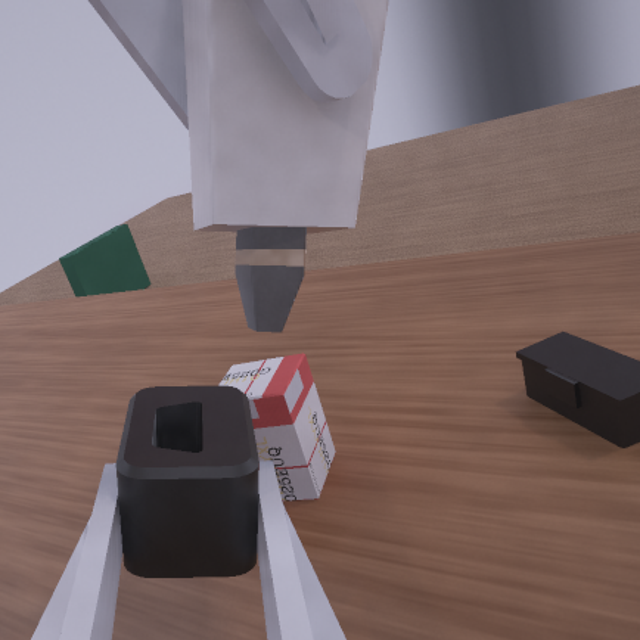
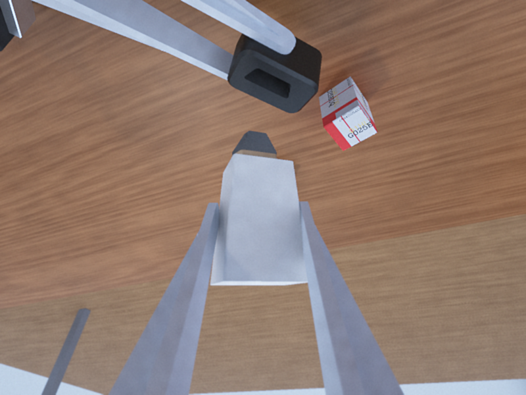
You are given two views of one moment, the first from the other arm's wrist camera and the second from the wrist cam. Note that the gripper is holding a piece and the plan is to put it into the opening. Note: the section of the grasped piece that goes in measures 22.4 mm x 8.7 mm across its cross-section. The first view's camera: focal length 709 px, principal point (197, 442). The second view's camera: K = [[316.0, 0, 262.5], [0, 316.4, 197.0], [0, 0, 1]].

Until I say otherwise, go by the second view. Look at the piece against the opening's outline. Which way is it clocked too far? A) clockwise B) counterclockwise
B

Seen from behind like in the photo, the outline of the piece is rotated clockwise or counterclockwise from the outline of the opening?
counterclockwise

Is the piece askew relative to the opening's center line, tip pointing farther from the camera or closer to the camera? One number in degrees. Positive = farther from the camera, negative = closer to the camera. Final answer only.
-6

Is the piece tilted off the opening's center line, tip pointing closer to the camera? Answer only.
Yes

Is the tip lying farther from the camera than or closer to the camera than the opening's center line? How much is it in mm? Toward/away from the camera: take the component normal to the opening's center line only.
16.6 mm farther

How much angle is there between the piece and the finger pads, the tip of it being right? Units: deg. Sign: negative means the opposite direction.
0
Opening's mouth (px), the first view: (178, 425)
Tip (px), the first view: (263, 329)
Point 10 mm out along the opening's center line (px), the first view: (176, 376)
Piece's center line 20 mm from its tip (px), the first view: (268, 216)
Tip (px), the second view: (256, 134)
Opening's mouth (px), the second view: (270, 82)
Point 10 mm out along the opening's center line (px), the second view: (266, 99)
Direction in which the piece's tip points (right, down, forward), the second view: [-0.01, -0.95, 0.31]
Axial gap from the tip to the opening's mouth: 17.6 mm
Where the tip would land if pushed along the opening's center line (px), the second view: (262, 105)
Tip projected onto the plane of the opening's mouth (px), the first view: (261, 416)

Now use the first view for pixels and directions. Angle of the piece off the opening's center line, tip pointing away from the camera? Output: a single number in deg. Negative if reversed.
-12

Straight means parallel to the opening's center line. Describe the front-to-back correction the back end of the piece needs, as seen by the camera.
Leaning toward the camera

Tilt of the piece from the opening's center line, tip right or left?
Left

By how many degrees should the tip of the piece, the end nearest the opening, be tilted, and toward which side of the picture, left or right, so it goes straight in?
2° to the right
